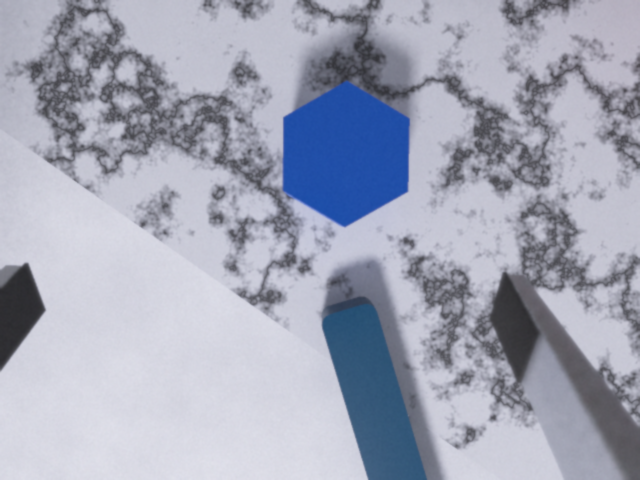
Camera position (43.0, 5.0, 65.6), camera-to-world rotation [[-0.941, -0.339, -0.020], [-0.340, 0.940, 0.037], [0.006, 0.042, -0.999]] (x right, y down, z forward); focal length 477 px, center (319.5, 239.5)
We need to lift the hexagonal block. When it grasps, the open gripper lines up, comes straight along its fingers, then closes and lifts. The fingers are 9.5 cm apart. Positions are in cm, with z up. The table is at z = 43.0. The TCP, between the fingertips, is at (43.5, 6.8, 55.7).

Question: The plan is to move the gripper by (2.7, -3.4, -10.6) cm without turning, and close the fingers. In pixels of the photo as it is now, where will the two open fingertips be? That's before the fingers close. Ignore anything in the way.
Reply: (148, 155) and (371, 159)

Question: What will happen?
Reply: A finger hits the hexagonal block on the way in.
